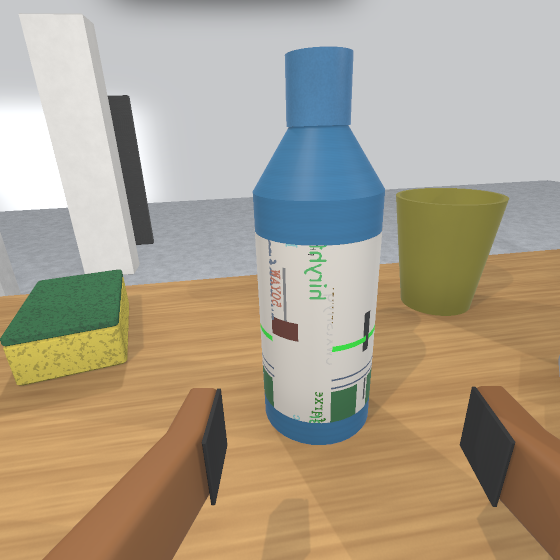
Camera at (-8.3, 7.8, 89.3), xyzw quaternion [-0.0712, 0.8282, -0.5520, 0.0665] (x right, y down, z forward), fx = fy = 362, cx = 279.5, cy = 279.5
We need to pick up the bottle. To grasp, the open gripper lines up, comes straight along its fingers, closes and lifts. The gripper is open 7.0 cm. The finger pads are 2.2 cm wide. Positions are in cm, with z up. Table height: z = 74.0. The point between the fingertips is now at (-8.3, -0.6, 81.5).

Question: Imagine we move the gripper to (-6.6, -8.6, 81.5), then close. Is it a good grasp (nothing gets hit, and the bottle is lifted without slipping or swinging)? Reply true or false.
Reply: true

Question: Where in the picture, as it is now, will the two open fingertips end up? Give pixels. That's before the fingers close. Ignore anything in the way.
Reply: (246, 299) and (385, 296)

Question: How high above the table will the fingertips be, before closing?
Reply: 7.5 cm

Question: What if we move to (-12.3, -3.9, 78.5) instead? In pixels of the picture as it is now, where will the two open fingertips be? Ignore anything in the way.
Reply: (358, 426) and (542, 425)

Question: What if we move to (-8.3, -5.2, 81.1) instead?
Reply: (262, 343) and (432, 341)

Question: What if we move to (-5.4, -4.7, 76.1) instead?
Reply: (206, 434) and (355, 434)

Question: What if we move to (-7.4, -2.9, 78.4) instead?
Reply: (229, 433) and (410, 433)

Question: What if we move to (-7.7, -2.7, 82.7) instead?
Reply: (226, 341) and (435, 339)

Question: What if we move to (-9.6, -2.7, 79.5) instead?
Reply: (284, 421) and (481, 421)

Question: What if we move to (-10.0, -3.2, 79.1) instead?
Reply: (296, 421) and (484, 420)

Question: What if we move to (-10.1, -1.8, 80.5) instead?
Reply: (291, 420) and (510, 420)
